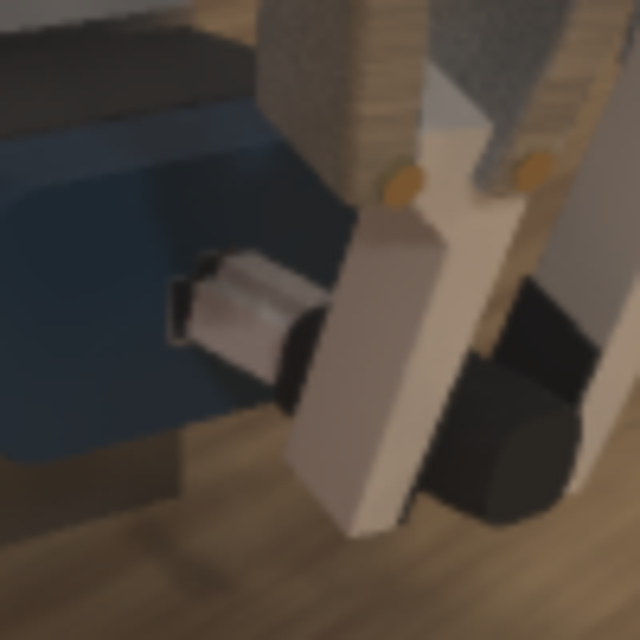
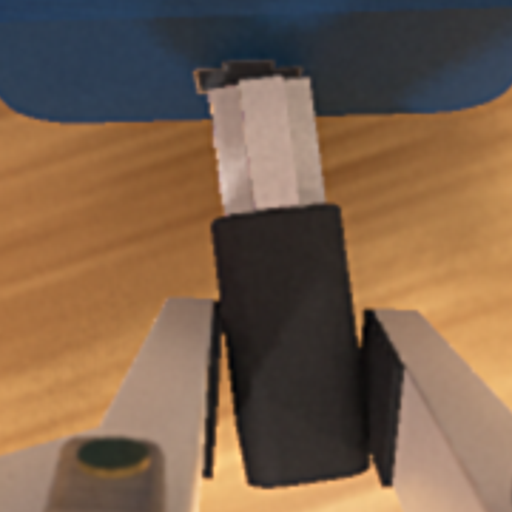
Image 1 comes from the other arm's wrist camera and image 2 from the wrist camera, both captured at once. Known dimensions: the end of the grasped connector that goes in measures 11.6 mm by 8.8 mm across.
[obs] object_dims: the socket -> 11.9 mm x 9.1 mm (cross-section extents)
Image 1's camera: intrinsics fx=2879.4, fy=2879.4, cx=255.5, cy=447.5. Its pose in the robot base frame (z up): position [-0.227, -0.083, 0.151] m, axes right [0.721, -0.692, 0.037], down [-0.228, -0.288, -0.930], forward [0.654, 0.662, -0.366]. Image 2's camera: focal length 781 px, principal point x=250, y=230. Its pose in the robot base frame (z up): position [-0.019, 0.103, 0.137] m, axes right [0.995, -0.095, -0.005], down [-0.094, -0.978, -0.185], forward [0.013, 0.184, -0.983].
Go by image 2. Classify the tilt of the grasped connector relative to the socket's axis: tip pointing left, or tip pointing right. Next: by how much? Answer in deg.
left, 5 degrees
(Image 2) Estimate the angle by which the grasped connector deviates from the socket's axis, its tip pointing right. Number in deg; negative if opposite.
-5
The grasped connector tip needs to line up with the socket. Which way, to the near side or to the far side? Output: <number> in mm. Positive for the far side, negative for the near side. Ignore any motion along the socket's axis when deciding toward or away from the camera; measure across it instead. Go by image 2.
0.5
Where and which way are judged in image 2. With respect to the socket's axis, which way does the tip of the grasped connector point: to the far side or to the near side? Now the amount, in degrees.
near side, 8 degrees
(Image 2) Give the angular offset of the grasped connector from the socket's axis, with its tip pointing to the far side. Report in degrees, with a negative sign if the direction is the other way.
-8
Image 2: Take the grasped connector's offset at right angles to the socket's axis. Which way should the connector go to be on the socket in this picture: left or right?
left
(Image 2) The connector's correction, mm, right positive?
-1.1 mm
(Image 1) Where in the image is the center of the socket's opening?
x=213, y=302
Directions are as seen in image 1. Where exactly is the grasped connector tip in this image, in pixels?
x=227, y=299
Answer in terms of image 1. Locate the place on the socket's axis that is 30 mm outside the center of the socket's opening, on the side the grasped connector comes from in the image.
x=395, y=379
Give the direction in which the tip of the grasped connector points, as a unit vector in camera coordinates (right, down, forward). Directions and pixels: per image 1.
[-0.70, -0.41, 0.58]
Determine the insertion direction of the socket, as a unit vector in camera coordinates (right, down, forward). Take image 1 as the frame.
[-0.64, -0.30, 0.70]
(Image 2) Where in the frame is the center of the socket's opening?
x=248, y=80
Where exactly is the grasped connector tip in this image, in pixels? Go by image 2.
x=257, y=88
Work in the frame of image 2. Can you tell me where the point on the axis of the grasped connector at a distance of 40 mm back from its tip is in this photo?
x=300, y=423
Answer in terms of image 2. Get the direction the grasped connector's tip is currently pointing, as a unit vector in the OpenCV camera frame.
[-0.13, -0.99, 0.04]
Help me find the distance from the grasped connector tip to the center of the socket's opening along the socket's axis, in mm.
1.2 mm
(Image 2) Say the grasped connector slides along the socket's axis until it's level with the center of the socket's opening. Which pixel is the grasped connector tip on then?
x=257, y=78
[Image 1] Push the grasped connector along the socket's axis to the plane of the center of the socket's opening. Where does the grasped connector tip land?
x=220, y=296
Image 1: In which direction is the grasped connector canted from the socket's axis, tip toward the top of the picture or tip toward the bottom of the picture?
up
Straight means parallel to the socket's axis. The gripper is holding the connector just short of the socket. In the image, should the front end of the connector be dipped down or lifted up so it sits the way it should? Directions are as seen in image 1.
down
